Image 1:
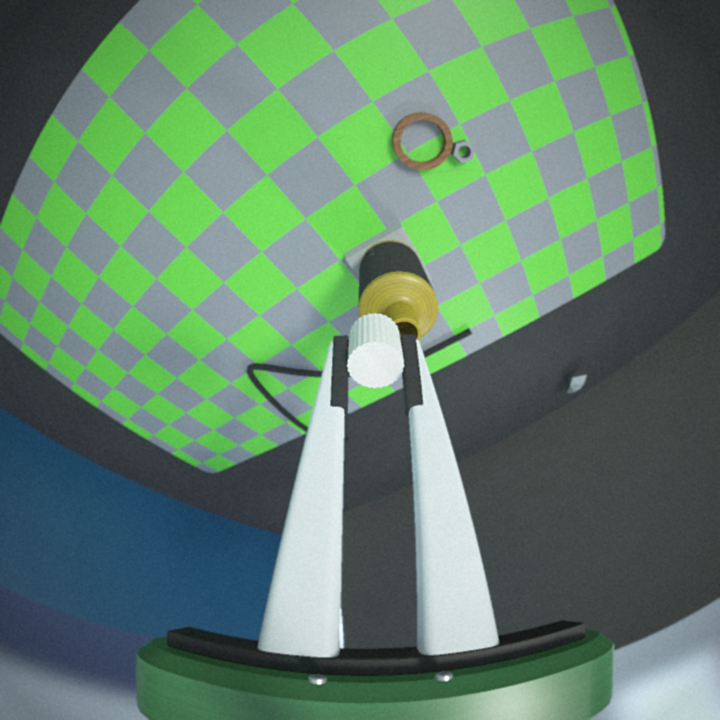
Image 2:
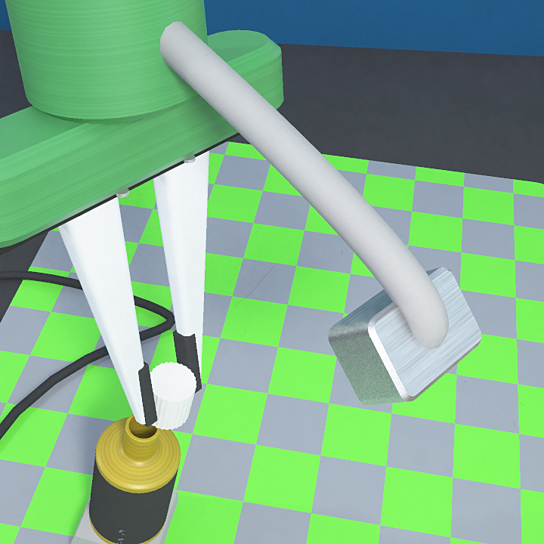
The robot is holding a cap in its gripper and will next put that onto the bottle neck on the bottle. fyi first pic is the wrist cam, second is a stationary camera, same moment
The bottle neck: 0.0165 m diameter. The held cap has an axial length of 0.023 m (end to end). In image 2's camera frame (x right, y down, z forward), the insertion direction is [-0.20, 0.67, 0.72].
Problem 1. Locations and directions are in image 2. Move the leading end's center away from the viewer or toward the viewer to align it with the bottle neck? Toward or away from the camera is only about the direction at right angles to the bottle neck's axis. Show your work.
Image 2: leading end at (166, 409), bottle neck at (143, 426)
Image 1: leading end at (374, 335), bottle neck at (403, 334)
Let g be the gap along the axis, d the offset away from image 2's camera, and s the offset to the right in image 2
s ≈ 9.0 mm
In image 2 it looks 9.1 mm out along the axis: 0.54 g + 0.84 d - 0.02 s = 9.1
In image 1 it looks -12.7 mm across the axis (right is positive): -0.89 d - 0.45 s = -12.7
Solving: g = 2.1 mm, d = 9.7 mm
So: Toward

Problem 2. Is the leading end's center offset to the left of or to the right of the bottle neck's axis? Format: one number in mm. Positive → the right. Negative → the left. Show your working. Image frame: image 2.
Leading end at (166, 409), bottle neck at (143, 426)
Gap along the axis ≈ 2.0 mm
Pushed straight on, it lands at (165, 412)
Its miss has a component of 19.2 px to the right
Scale that way ≈ 2.14 px/mm
Offset = 19.2 / 2.14 = 9.0 mm
So: 9.0

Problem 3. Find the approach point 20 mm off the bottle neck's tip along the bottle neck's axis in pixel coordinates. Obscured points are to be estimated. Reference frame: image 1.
(408, 360)

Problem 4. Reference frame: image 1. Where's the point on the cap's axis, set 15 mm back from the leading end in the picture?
(375, 354)

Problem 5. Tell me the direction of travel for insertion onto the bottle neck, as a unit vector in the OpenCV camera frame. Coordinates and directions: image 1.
[0.02, -0.58, 0.81]

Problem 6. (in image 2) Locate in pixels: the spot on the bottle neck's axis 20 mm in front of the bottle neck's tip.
(147, 401)

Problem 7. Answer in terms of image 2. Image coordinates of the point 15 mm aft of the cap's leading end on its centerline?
(170, 391)

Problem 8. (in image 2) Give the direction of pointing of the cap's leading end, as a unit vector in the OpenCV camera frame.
[-0.21, 0.67, 0.72]

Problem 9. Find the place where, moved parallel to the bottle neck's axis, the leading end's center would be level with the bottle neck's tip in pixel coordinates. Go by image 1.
(374, 333)
